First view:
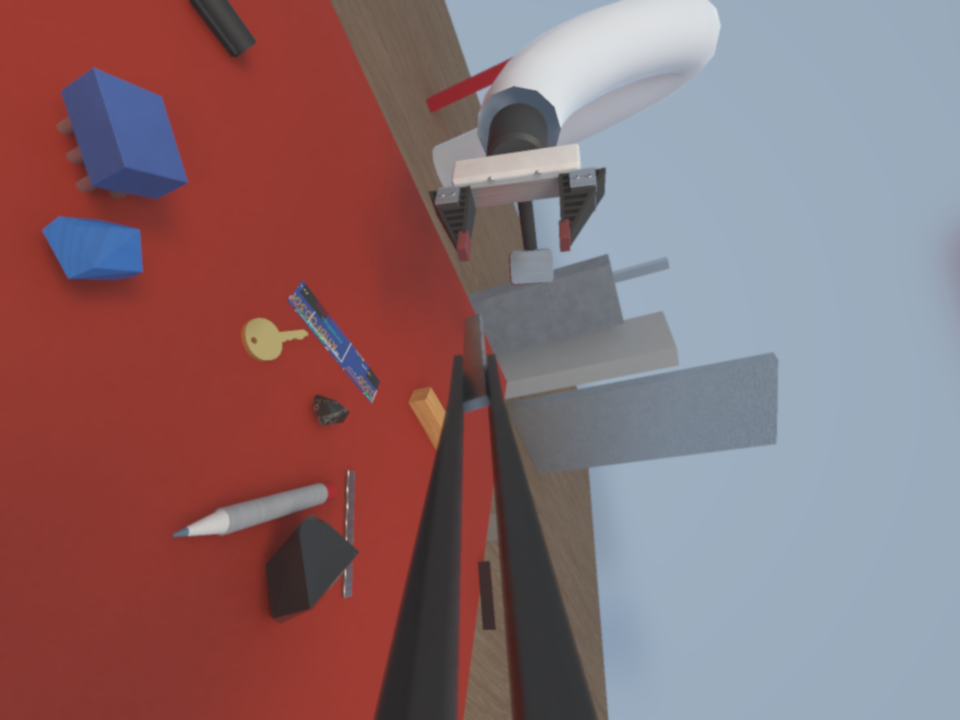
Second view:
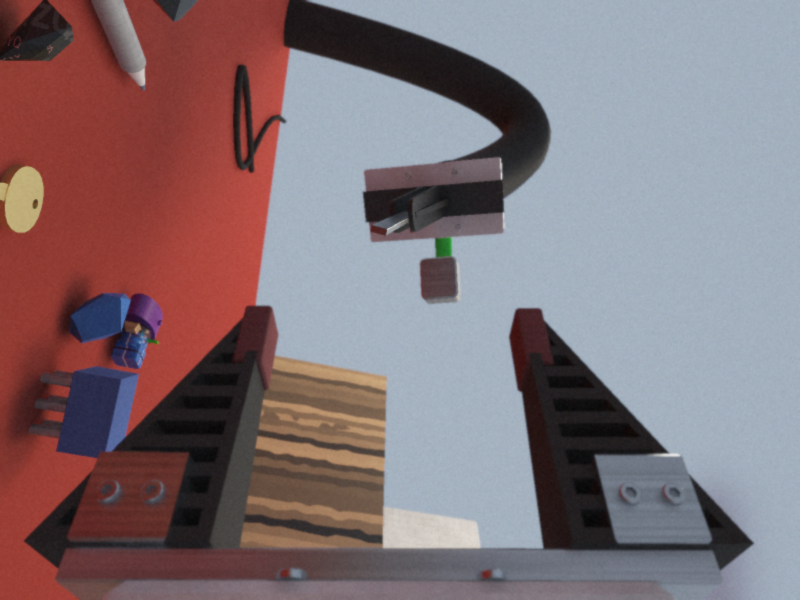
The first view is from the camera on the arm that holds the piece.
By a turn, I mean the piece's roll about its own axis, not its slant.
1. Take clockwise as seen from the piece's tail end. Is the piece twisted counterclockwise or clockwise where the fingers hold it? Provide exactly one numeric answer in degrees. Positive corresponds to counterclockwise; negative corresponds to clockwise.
+18
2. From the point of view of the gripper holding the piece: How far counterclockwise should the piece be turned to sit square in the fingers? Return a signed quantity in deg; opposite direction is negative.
-18
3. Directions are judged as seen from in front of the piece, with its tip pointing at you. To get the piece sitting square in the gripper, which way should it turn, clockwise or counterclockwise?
counterclockwise
